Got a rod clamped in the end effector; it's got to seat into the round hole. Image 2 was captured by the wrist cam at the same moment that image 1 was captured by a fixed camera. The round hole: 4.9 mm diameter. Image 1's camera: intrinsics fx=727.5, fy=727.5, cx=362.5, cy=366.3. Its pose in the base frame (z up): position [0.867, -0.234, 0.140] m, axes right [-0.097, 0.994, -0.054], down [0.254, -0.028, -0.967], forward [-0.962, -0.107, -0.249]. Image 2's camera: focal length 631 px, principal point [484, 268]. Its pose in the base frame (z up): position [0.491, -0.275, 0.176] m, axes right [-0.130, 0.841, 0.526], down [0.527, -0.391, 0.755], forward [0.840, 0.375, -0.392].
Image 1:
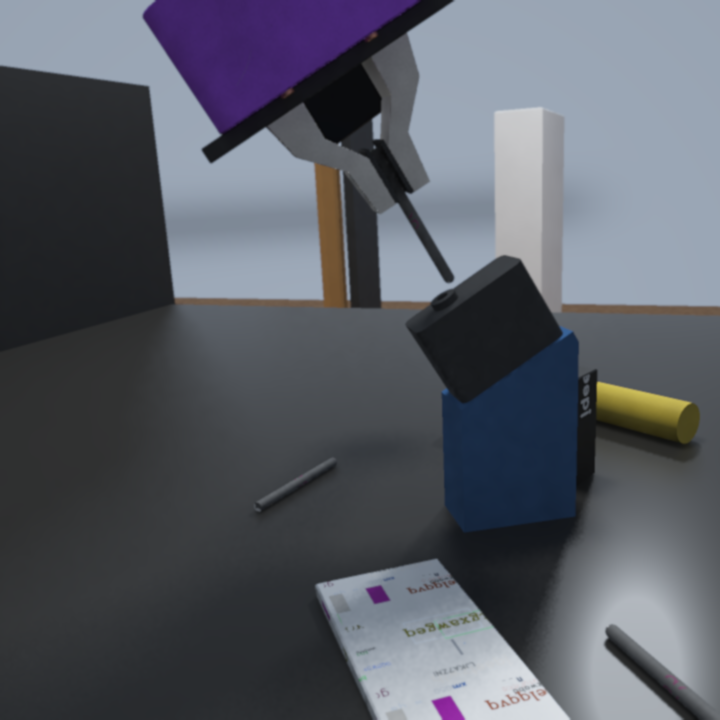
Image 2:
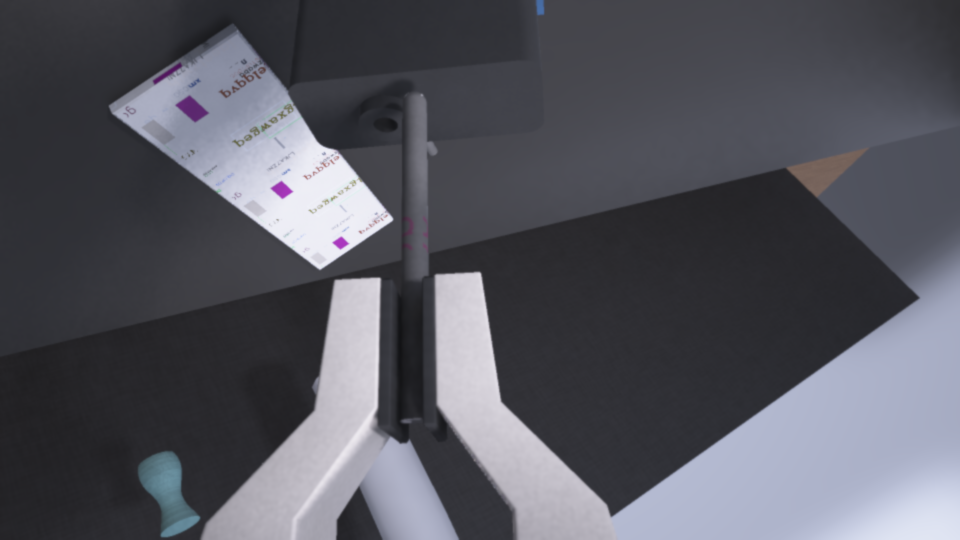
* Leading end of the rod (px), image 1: [451, 282]
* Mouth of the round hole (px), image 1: [442, 296]
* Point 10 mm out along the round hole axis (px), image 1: [429, 275]
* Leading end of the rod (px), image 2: [414, 94]
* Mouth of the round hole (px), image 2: [385, 125]
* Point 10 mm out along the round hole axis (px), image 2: [384, 167]
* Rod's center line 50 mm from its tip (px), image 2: [415, 355]
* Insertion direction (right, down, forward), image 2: [-0.03, -0.92, 0.40]
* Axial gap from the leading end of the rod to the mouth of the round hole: 0.000 m
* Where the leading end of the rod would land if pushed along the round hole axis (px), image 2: [414, 93]
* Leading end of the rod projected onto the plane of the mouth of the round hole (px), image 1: [451, 282]

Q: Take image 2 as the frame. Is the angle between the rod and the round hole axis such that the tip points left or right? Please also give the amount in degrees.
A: Left, 1 deg

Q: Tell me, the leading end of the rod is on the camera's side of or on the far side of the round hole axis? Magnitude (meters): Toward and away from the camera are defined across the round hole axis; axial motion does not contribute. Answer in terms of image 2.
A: Camera's side, 0.010 m

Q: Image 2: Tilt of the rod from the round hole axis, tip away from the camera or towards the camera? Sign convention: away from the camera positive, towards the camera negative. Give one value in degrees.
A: -1

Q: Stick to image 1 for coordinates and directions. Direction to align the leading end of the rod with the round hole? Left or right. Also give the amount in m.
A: Left, 0.006 m

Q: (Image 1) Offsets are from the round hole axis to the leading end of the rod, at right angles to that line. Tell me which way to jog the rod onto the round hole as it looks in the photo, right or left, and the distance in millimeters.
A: Left, 6 millimeters
